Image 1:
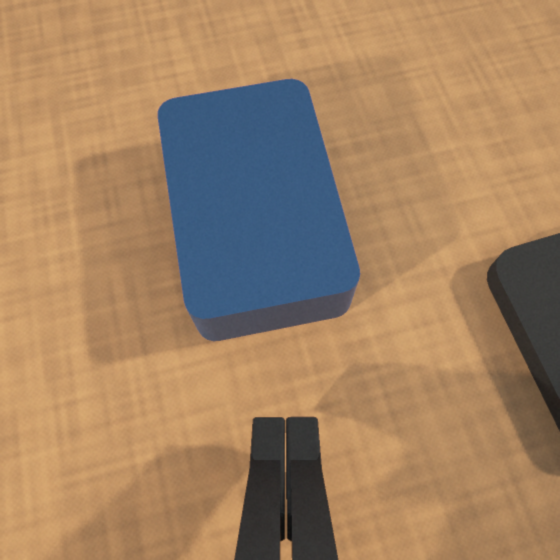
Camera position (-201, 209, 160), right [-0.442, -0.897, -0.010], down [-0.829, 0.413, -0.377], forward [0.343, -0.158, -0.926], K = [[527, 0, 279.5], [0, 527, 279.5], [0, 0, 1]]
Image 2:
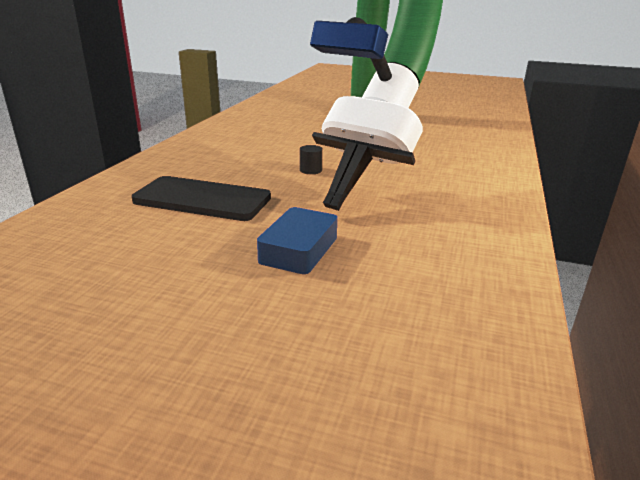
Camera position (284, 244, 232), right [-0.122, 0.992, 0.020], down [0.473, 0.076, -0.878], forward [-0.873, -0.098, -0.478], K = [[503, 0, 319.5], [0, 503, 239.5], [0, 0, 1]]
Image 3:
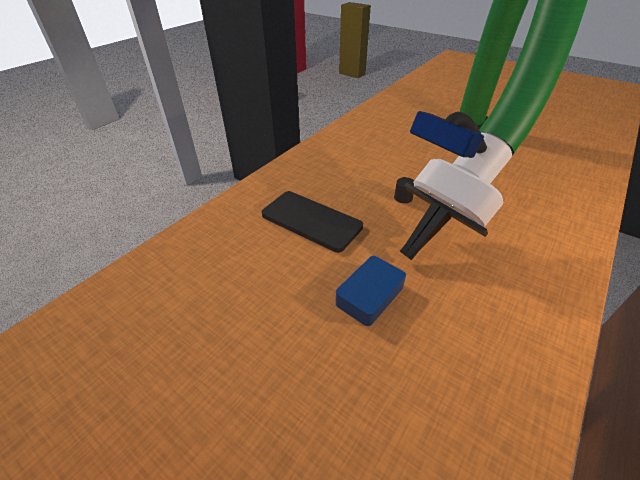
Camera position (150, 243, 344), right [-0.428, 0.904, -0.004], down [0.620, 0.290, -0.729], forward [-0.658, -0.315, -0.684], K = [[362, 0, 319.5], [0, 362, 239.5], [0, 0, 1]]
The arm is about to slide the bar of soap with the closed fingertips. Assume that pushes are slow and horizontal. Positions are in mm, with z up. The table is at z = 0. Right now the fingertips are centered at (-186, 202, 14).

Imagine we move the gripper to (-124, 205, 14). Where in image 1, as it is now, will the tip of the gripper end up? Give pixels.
(187, 247)

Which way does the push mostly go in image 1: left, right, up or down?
up

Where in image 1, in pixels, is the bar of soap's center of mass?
(253, 206)

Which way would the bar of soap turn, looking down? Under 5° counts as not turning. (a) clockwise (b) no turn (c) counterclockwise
a
